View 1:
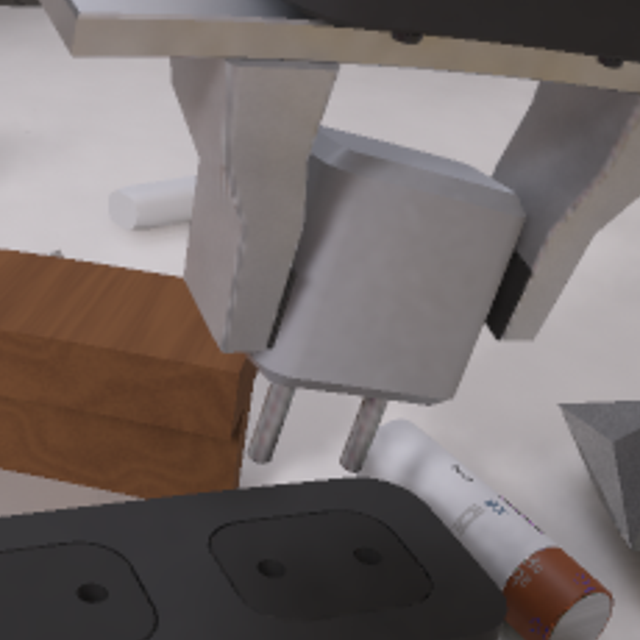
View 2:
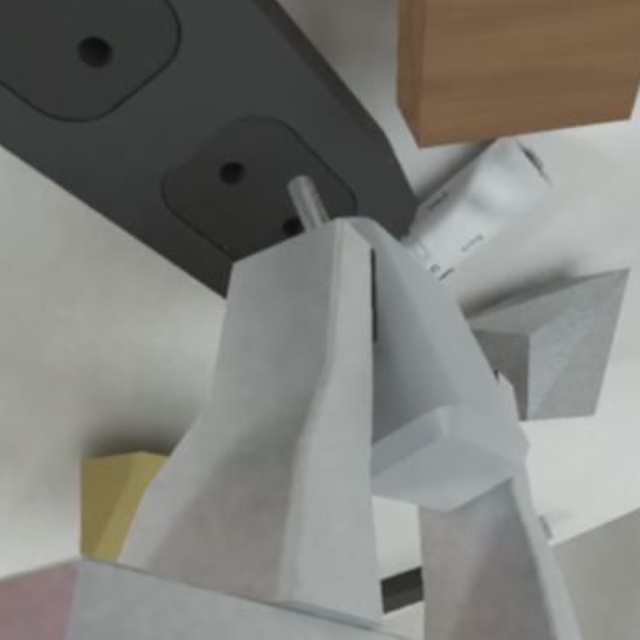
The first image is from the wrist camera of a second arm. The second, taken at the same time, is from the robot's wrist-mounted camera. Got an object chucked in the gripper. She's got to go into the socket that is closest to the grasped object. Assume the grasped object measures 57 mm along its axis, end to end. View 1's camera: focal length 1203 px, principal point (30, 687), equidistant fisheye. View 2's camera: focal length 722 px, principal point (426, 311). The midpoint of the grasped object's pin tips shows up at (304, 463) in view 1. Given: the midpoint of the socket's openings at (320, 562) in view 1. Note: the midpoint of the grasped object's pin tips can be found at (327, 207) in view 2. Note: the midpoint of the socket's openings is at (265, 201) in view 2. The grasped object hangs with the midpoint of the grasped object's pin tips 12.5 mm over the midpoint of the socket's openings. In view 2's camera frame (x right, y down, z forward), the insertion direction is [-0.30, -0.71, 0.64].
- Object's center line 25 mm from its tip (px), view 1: (351, 336)
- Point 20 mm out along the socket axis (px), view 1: (341, 464)
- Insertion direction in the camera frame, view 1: [-0.03, 0.74, 0.67]
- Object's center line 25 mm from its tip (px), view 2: (374, 310)
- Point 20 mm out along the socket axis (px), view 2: (281, 267)
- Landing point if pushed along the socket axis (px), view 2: (314, 168)
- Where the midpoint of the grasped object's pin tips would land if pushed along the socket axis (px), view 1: (293, 522)

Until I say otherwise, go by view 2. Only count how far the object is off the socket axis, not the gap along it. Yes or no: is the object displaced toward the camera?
Yes

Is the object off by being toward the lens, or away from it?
Toward the lens, 5 mm.

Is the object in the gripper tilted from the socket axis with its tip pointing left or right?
Left

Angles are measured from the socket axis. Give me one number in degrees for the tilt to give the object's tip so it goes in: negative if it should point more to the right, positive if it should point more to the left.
-5°

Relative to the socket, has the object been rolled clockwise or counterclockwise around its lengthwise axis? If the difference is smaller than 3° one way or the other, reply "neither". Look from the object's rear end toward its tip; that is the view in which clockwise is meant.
neither

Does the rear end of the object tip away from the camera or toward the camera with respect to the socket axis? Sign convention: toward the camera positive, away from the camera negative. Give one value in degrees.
-10

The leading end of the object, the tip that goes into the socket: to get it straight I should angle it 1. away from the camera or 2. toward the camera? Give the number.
1

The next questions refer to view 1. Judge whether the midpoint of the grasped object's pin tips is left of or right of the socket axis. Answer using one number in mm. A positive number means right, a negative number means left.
-6

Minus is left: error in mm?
-6 mm

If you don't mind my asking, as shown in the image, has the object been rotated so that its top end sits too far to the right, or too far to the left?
Its top end sits 9° too far to the right.

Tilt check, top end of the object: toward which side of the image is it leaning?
Right
